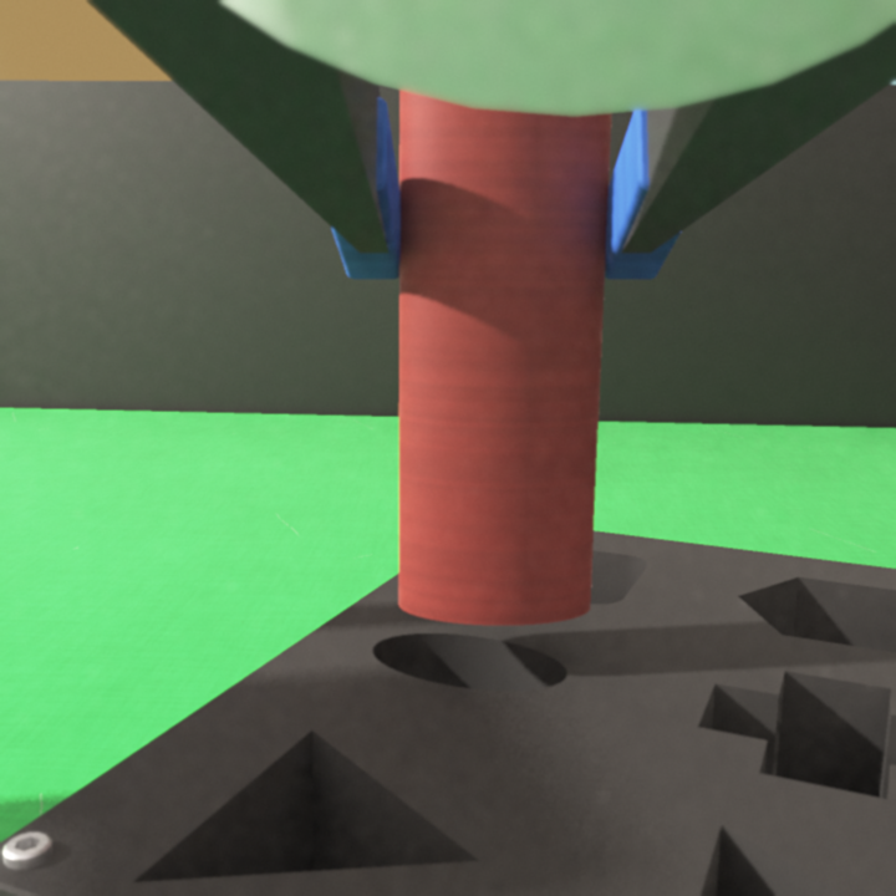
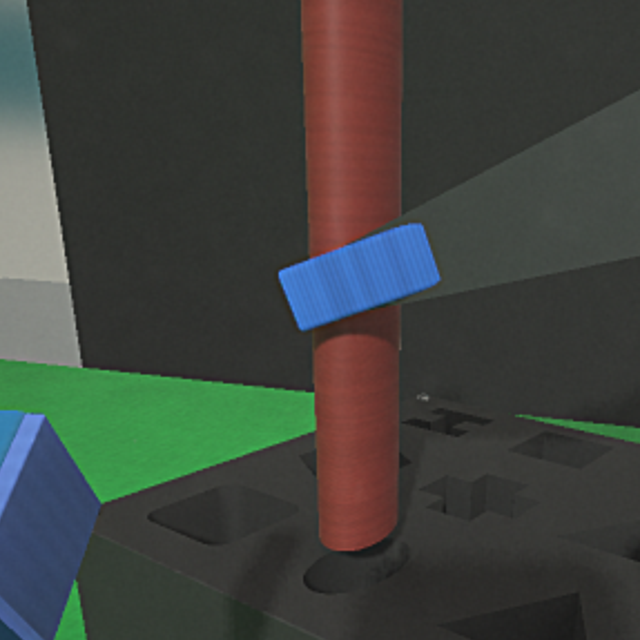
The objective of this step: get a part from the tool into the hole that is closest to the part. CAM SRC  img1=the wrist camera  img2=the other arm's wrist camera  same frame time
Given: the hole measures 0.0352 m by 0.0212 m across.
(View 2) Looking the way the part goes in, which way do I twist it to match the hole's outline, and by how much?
Clockwise, 22.2°
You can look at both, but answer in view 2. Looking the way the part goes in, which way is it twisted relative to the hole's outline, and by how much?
Counterclockwise, 22.2°
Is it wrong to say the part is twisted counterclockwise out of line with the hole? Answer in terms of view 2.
No
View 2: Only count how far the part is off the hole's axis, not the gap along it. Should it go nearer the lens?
Yes
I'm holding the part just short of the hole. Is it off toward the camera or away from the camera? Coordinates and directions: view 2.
It's off away from the camera.
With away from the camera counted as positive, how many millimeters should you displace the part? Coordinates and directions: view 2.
-4.6 mm
